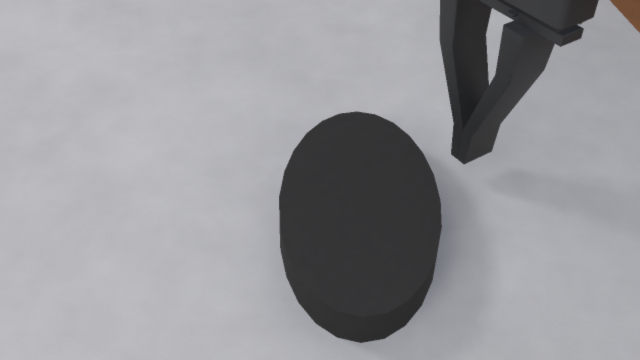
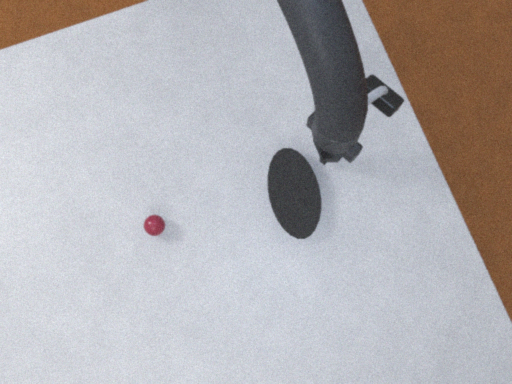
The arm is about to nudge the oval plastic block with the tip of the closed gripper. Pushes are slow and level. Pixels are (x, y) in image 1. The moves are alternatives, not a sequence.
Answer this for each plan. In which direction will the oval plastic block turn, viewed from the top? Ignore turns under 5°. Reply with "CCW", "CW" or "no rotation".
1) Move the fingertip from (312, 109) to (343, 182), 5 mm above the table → no rotation
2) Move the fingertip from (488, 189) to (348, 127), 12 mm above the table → CCW
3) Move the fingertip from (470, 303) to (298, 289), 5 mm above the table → CW
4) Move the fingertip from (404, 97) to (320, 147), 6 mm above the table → CCW
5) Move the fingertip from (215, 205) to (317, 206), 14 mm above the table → no rotation
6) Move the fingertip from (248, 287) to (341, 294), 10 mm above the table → CCW
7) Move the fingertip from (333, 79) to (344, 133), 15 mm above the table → no rotation
